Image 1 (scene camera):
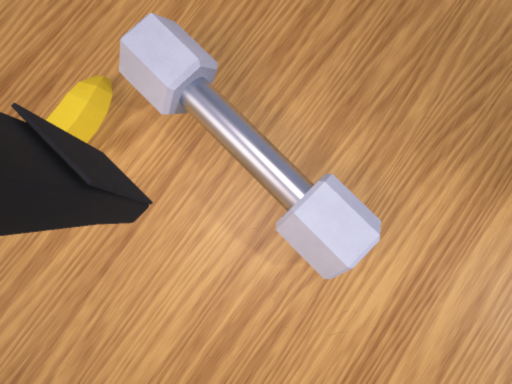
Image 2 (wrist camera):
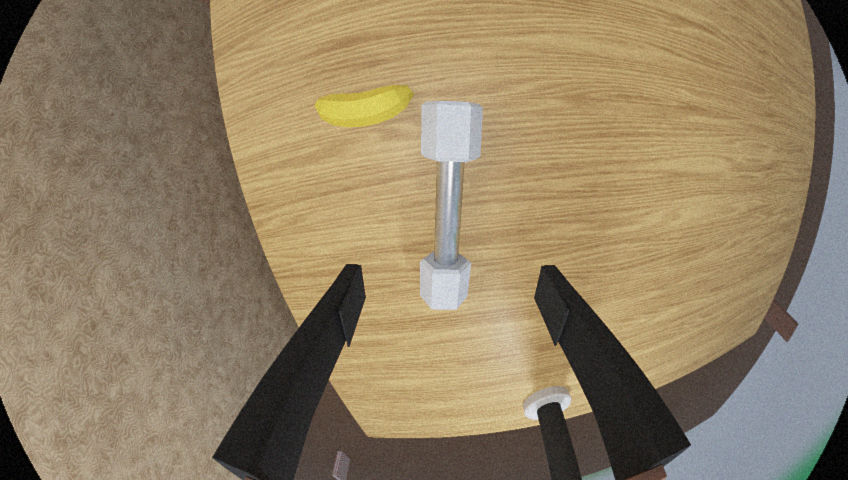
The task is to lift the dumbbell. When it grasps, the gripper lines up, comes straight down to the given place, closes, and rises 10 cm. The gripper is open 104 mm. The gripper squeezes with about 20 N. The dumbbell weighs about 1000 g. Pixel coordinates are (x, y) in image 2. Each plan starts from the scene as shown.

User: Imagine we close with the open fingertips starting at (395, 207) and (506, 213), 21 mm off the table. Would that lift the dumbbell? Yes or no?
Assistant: Yes

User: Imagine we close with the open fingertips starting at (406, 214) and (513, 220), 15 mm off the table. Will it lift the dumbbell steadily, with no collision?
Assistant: Yes
